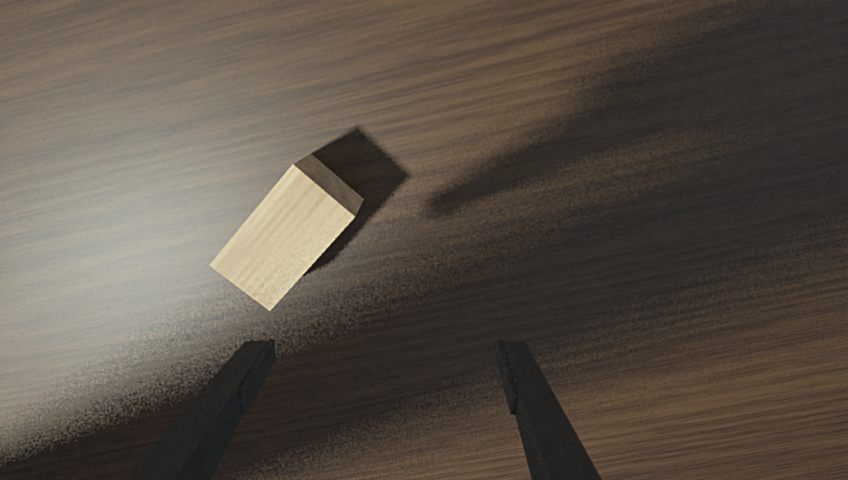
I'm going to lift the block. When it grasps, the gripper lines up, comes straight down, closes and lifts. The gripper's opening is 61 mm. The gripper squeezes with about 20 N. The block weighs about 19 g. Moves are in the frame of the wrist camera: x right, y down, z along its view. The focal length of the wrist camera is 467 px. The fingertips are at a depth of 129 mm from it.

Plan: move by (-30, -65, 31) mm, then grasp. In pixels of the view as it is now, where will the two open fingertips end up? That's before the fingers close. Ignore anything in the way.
(216, 137) and (394, 138)

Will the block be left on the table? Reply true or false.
true
